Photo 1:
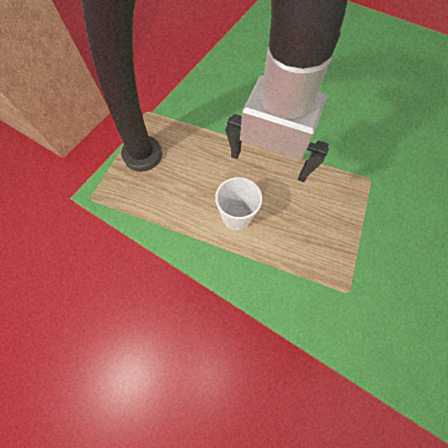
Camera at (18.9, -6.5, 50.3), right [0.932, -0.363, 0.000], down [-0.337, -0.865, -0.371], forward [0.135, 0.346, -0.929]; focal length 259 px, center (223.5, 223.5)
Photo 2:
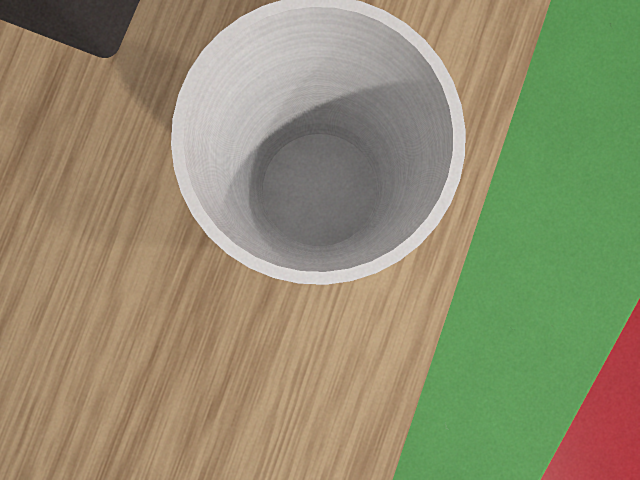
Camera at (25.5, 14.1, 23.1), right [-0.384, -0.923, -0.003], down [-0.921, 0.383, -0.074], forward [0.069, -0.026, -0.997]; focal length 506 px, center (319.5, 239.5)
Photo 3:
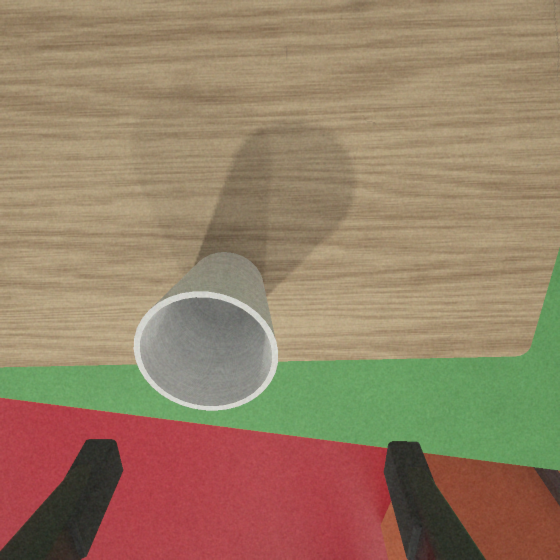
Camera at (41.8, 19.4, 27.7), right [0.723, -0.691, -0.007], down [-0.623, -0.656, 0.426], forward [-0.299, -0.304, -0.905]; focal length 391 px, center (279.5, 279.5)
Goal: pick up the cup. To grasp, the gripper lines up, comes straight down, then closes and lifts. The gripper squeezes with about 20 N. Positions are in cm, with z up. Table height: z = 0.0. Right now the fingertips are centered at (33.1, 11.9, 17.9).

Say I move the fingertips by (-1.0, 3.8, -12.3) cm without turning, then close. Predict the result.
It slips out as the fingers close.

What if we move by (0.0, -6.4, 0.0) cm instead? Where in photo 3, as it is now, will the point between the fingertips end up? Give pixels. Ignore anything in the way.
(367, 539)

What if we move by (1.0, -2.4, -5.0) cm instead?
(310, 384)

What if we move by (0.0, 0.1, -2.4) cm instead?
(255, 406)

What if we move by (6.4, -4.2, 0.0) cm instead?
(475, 429)

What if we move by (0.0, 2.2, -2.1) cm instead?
(214, 380)

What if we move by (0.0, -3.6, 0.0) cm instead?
(320, 505)

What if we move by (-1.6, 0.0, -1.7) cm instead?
(228, 440)

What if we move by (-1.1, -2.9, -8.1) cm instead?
(285, 373)
